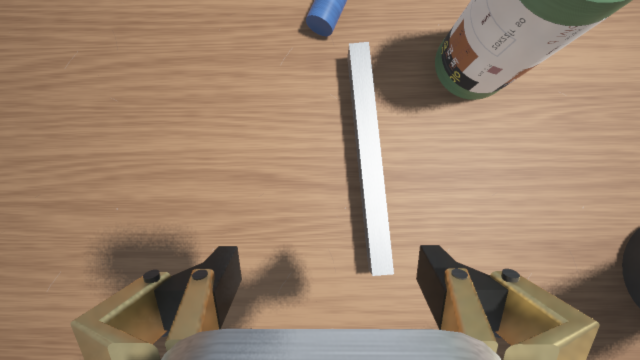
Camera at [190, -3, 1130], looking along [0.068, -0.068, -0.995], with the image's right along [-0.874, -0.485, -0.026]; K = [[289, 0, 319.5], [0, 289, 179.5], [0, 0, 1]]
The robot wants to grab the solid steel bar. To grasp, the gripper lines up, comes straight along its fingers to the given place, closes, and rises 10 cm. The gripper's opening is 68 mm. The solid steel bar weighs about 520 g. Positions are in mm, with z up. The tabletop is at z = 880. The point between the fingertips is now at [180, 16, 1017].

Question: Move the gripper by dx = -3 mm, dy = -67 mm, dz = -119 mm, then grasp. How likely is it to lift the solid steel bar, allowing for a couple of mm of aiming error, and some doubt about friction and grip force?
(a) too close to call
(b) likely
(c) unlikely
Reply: b

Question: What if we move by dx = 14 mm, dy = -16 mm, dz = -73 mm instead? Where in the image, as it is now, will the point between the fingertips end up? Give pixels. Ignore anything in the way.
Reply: [320, 207]

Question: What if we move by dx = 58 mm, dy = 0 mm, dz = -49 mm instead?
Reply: [237, 194]

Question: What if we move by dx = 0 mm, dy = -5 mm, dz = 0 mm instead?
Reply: [334, 251]

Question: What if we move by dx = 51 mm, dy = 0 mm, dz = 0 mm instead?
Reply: [213, 197]
